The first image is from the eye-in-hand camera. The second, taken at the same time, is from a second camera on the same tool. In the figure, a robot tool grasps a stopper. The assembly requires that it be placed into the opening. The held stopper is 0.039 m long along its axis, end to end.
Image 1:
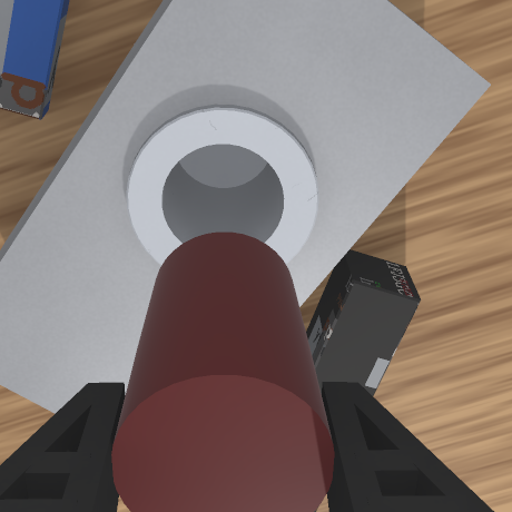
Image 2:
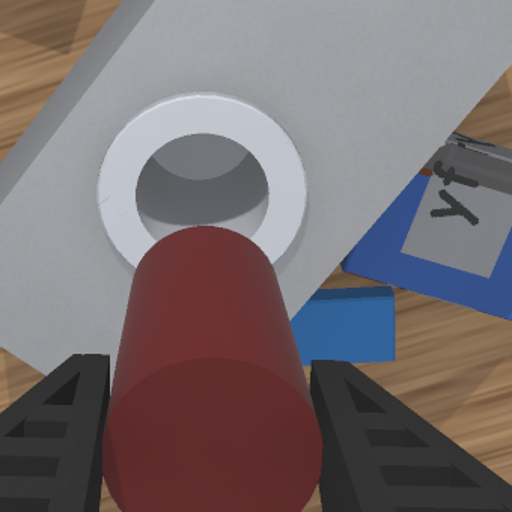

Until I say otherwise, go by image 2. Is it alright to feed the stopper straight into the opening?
Yes. It's lined up and straight, so push it straight in.
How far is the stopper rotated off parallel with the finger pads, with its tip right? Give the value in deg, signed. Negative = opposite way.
0
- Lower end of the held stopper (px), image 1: [224, 295]
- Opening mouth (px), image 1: [223, 202]
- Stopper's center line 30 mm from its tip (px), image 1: [223, 416]
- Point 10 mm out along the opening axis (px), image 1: [222, 223]
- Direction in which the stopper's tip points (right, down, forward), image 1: [-0.03, -0.45, 0.89]
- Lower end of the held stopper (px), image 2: [204, 294]
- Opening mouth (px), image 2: [202, 196]
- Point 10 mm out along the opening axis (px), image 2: [203, 218]
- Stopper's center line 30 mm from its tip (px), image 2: [210, 410]
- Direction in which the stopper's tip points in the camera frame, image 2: [0.00, -0.27, 0.96]
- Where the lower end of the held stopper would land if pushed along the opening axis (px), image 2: [200, 196]
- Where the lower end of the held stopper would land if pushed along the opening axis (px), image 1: [224, 203]
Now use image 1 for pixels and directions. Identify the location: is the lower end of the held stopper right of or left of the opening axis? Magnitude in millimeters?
Right, 0.3 mm
